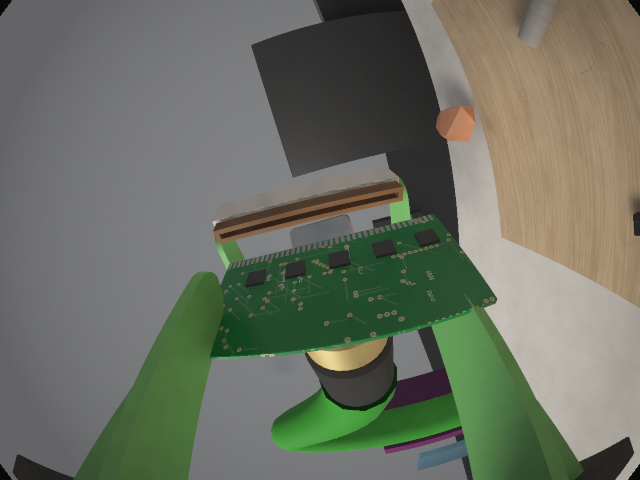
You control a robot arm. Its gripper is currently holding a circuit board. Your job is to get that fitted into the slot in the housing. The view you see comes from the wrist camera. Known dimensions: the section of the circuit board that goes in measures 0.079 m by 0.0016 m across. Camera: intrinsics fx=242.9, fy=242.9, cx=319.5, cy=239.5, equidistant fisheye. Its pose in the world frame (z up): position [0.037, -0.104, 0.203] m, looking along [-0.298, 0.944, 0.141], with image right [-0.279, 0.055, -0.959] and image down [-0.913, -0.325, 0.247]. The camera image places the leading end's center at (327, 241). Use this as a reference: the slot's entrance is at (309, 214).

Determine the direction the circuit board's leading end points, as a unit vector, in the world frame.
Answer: [0.25, 0.97, 0.00]
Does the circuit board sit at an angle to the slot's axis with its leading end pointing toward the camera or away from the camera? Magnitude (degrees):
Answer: 3° away
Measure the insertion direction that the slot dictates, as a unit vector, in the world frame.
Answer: [0.31, 0.94, 0.12]
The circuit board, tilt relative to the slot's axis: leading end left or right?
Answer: Right
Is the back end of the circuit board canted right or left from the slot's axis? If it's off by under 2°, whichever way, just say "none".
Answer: Left
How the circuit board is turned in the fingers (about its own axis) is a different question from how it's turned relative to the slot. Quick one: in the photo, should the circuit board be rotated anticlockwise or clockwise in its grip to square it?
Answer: It should be rotated clockwise in its grip.
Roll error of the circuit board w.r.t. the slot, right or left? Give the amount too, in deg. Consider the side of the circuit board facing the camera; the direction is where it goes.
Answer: 5° left
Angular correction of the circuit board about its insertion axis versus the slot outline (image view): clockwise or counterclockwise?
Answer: clockwise
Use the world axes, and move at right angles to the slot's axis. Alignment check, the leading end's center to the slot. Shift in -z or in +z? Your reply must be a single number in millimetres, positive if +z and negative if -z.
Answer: 4.0
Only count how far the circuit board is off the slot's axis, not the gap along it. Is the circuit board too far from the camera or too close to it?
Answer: Too far from the camera, by 1.7 mm.
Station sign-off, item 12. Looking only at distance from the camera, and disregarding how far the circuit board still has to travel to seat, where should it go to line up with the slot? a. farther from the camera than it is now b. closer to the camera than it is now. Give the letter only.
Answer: b
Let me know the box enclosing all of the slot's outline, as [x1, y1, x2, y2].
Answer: [220, 192, 396, 238]
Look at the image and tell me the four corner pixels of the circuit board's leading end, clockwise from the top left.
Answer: (233, 262), (428, 214), (429, 218), (235, 265)
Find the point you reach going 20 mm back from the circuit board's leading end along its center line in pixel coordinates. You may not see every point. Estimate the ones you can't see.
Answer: (330, 279)
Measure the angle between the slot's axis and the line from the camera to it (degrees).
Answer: 29
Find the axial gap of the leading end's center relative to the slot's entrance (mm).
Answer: 19.3
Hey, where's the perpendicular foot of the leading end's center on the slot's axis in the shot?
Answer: (315, 240)
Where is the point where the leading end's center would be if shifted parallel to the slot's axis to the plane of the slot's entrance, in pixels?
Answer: (319, 215)
